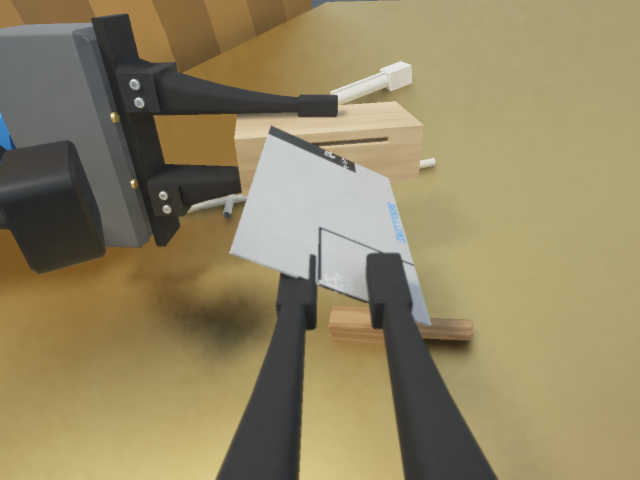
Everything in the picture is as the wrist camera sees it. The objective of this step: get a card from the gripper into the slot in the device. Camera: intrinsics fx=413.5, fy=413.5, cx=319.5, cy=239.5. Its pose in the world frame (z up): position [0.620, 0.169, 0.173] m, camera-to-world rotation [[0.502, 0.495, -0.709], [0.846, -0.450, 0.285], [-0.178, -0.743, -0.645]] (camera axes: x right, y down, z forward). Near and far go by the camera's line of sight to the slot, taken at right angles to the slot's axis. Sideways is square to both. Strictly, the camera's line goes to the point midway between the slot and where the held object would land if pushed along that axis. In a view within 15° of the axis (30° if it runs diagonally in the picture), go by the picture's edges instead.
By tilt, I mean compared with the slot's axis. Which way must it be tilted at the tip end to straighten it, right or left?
left

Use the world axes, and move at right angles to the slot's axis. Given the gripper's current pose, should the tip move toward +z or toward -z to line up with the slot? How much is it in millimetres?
0 mm

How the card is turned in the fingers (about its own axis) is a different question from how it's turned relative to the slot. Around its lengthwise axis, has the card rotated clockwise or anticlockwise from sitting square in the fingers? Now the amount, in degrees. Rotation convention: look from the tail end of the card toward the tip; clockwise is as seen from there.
27 degrees clockwise

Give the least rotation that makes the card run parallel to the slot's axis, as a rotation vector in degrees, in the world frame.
[-1, 0, 9]

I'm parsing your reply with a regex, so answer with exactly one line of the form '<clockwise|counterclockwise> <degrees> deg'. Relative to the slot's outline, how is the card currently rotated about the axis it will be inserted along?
clockwise 27 deg

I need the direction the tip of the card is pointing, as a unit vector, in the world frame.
[-0.86, 0.50, -0.12]

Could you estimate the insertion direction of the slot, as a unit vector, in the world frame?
[-0.92, 0.36, -0.12]

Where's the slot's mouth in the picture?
(326, 144)

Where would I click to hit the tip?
(331, 153)

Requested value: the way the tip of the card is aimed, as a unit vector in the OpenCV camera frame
[0.01, -0.56, 0.83]

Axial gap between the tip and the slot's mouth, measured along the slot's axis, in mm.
11 mm

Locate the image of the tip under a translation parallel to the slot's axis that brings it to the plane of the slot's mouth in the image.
(327, 144)

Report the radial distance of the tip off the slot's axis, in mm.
0
